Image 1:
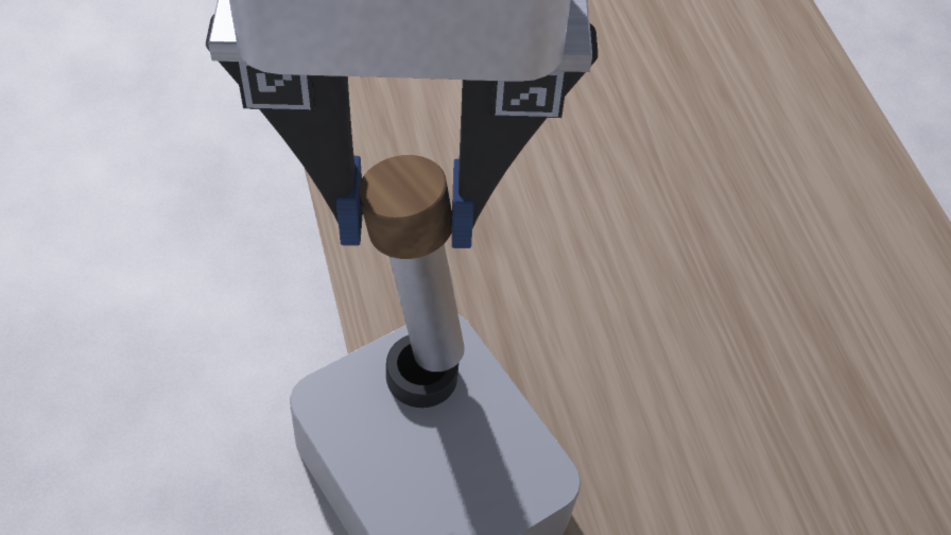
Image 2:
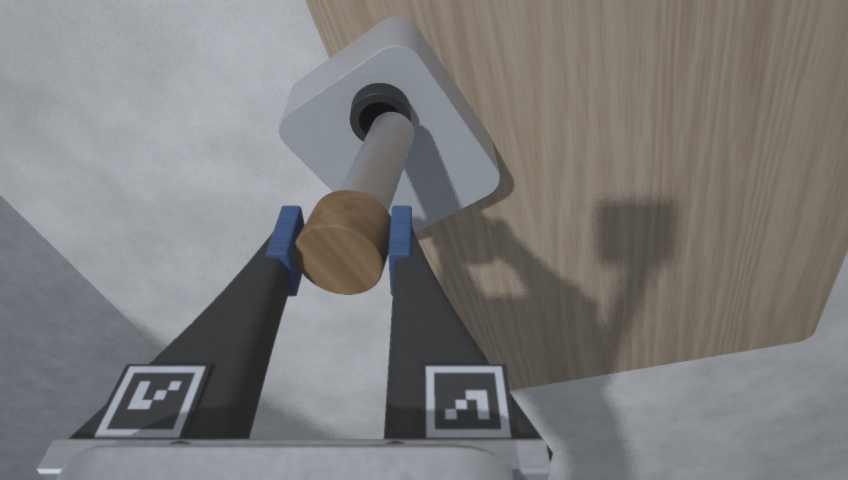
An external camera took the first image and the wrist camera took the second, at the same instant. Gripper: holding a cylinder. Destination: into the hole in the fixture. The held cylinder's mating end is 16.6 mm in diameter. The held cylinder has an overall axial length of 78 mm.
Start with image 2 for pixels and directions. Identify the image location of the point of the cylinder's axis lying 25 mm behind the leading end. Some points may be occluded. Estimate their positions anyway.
[379, 163]
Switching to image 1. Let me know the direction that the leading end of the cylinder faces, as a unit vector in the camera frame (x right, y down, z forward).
[0.10, 0.63, 0.77]
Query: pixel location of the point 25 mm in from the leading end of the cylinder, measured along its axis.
[428, 304]
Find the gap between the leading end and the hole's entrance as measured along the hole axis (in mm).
7.5
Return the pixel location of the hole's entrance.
[422, 363]
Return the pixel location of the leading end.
[439, 351]
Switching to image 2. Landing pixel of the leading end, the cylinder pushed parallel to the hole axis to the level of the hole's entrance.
[393, 121]
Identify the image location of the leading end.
[393, 131]
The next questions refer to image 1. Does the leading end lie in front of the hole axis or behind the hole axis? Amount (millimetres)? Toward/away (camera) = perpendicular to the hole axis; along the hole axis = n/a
0.2 mm behind
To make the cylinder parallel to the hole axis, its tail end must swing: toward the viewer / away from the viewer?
Toward
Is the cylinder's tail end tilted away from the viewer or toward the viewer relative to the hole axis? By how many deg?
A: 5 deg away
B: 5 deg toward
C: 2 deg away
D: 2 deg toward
A
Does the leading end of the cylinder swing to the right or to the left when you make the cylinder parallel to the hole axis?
Left
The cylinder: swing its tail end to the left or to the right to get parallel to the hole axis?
Right
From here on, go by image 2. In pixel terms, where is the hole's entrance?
[380, 121]
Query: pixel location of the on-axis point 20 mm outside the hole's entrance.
[378, 149]
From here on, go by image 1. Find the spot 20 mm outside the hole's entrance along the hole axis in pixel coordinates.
[424, 331]
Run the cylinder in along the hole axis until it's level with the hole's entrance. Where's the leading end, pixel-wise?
[438, 363]
